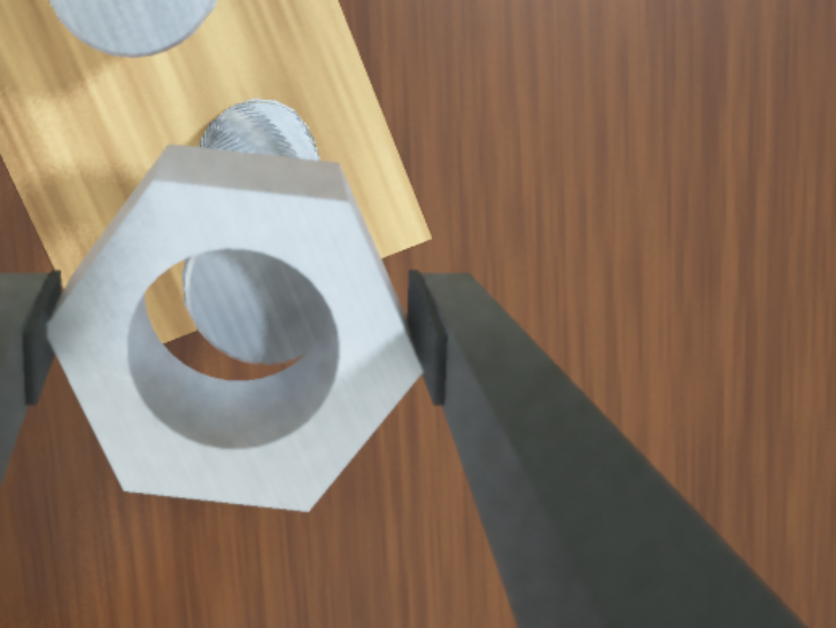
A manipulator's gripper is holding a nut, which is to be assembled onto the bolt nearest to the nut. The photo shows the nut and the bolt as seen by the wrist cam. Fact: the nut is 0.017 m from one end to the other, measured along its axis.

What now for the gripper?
Shift the nut 3.4 mm right and 1.3 mm farther from the camera. Then slide it straight on.
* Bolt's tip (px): (268, 289)
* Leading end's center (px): (237, 293)
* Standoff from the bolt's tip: 4.5 mm
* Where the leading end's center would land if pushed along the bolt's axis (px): (237, 279)
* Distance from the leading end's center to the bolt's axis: 3.7 mm
